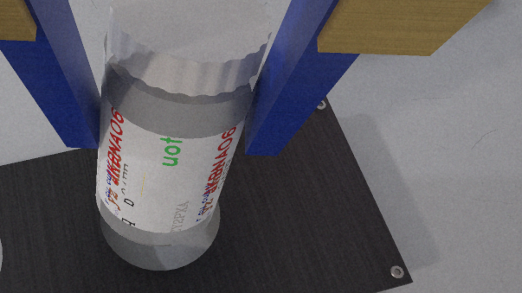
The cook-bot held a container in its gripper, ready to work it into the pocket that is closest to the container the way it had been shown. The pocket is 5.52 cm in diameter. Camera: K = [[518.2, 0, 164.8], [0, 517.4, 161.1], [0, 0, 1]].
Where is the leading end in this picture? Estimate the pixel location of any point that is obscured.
[155, 198]
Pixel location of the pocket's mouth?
[160, 210]
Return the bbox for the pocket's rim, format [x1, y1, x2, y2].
[99, 156, 220, 270]
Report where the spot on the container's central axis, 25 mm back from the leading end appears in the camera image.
[162, 160]
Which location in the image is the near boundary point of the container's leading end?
[157, 245]
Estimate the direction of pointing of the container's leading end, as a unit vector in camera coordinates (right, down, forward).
[-0.13, 0.65, 0.75]
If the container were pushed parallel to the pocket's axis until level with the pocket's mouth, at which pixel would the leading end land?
[155, 207]
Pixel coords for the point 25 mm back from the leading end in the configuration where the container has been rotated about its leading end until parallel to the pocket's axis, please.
[154, 173]
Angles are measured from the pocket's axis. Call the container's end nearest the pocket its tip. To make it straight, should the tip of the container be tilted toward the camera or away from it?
The tip should be tilted 15° away from the camera.
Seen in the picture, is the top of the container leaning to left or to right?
right
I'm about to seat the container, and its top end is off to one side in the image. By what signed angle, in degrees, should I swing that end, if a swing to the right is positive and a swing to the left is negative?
-7°
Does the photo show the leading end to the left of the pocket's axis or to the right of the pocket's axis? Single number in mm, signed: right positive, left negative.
-2.0
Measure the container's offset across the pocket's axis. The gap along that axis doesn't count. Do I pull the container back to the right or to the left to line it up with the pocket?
right
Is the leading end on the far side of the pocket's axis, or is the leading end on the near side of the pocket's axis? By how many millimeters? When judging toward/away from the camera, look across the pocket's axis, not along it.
1.4 mm to the far side
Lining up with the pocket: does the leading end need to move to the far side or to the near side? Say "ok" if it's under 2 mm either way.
ok
